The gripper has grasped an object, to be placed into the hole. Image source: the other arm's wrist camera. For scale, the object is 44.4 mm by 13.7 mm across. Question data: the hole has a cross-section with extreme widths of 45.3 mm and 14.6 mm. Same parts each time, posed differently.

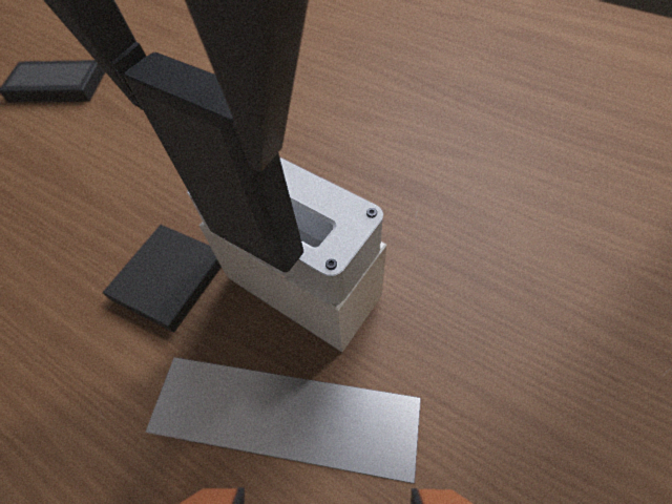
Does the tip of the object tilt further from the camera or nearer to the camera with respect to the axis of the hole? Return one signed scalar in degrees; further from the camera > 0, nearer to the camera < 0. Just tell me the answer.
-2
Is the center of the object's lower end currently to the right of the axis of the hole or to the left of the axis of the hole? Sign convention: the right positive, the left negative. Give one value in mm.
-15.9
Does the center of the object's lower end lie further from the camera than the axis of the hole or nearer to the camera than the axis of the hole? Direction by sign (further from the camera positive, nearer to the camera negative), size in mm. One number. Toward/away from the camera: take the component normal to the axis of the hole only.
-11.0
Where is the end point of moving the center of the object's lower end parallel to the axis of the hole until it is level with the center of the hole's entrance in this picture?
[256, 242]
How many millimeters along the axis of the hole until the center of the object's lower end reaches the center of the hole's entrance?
1.7 mm

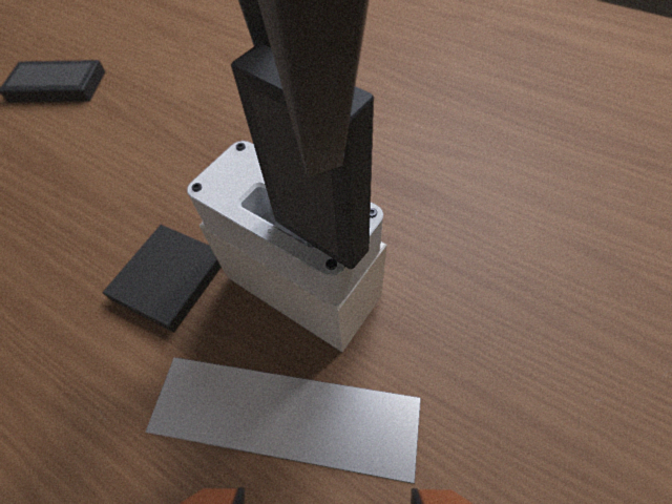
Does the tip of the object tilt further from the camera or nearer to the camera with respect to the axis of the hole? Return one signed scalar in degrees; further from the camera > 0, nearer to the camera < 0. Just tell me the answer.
0
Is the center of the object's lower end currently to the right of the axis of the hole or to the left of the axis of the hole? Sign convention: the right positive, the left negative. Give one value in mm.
13.7
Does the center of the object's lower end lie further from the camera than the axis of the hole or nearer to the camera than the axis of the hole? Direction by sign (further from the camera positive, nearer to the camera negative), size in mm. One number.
-15.2
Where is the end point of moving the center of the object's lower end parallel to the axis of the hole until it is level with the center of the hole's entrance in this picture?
[320, 234]
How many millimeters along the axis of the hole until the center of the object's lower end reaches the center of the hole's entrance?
0.2 mm

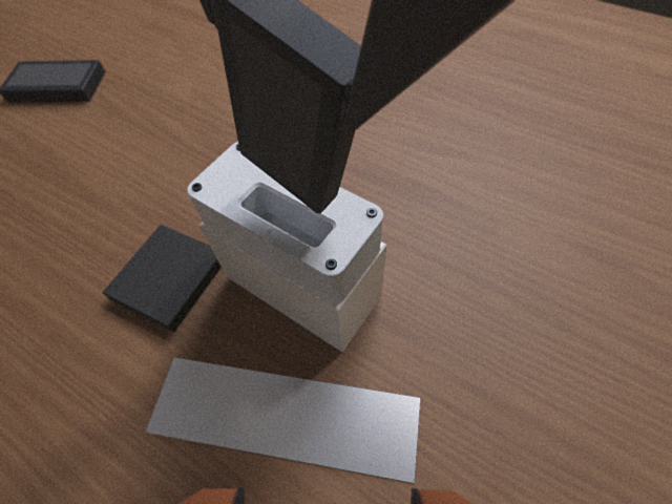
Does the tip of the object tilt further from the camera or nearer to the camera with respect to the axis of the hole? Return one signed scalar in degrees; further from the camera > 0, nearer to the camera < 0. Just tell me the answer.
16
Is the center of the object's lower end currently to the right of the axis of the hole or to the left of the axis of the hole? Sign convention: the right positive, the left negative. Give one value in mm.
5.3
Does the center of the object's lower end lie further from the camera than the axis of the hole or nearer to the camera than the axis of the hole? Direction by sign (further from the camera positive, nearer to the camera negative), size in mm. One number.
4.8
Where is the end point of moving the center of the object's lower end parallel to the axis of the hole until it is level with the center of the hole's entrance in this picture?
[294, 203]
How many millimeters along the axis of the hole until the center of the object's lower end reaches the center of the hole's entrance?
20.3 mm

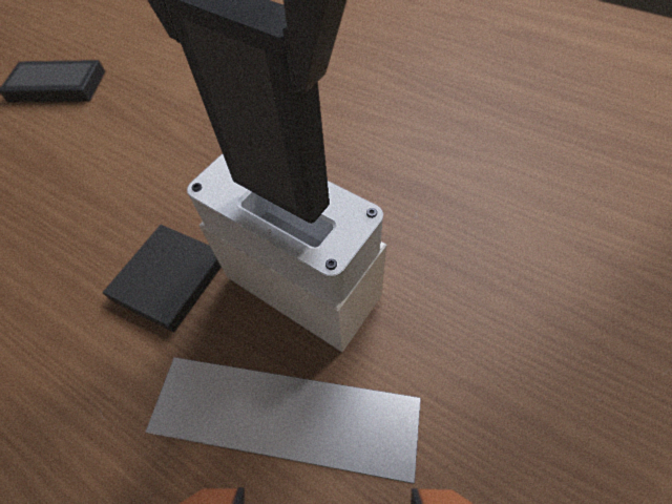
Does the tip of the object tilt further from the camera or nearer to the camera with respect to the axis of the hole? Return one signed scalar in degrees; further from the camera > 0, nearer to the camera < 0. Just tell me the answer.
0
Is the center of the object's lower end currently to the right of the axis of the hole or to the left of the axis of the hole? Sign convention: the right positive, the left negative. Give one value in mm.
0.0
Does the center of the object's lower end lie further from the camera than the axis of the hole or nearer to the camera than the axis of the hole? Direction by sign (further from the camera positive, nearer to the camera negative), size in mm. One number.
0.0
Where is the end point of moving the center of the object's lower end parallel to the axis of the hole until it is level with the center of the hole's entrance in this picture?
[285, 213]
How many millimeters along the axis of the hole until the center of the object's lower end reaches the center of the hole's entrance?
15.2 mm

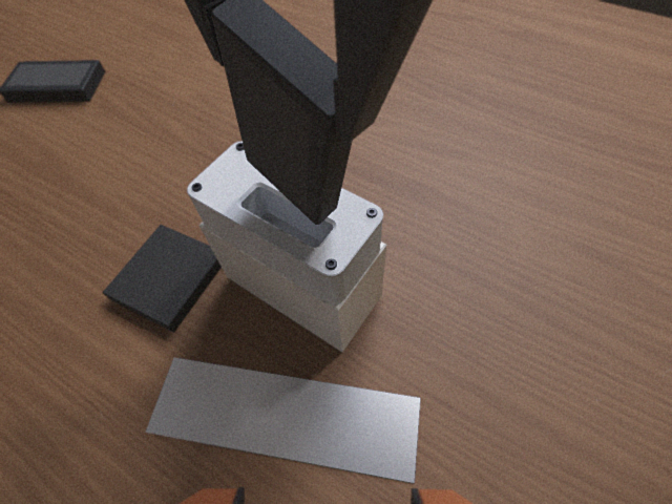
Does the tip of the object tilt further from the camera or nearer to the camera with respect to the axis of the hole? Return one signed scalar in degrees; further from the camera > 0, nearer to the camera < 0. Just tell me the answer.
17
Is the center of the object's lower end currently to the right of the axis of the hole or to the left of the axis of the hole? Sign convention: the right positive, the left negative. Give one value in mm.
5.7
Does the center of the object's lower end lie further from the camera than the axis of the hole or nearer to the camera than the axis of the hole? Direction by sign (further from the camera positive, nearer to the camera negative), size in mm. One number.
4.3
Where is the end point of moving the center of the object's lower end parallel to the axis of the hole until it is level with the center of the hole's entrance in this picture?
[296, 203]
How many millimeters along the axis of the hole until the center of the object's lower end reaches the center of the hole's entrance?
14.8 mm

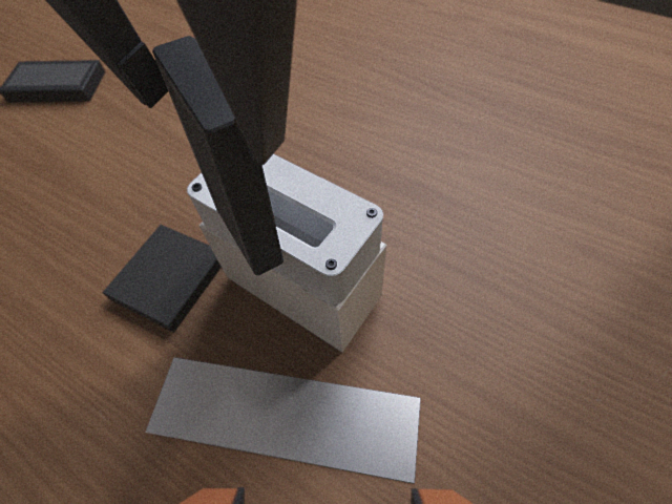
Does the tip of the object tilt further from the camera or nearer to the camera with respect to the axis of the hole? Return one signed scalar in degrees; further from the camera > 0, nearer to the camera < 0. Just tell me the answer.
1
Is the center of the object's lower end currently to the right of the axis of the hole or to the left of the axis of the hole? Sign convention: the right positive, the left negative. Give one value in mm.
-18.4
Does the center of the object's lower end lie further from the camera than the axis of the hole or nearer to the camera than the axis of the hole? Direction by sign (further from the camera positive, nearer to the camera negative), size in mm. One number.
-5.3
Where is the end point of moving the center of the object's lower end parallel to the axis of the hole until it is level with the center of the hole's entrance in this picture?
[248, 234]
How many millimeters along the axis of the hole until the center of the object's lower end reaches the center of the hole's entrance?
0.8 mm
